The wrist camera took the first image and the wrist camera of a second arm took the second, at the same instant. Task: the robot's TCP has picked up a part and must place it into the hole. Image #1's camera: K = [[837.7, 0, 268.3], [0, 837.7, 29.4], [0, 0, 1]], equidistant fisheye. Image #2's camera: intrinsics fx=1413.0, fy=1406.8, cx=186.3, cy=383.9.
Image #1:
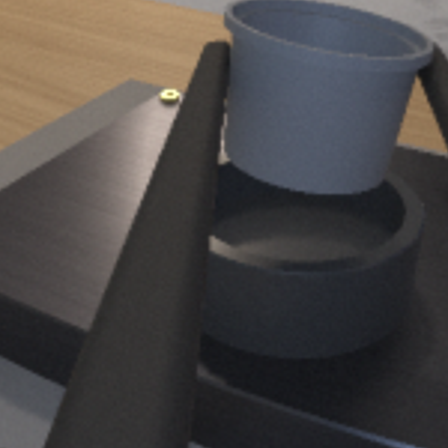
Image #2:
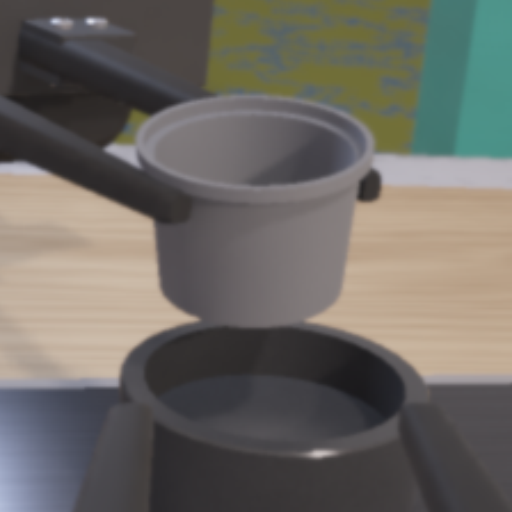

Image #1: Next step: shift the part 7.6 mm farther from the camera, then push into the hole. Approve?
Not yet. Swing the part's back end 6.0° left and 3.9° closer to the camera, pivoting on its bottom. Then make that move, and slide it straight in.
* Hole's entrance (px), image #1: (297, 200)
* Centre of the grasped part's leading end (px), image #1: (305, 156)
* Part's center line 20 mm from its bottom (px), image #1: (326, 41)
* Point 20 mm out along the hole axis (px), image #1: (304, 99)
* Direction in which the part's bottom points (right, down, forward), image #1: [-0.16, 0.96, 0.25]
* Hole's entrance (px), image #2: (274, 378)
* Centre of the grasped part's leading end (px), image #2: (250, 281)
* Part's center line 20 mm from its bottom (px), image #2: (254, 157)
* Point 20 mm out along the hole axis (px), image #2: (287, 253)
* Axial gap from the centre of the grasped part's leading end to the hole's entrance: 12.8 mm
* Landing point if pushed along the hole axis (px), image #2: (243, 358)
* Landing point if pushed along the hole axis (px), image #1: (300, 222)
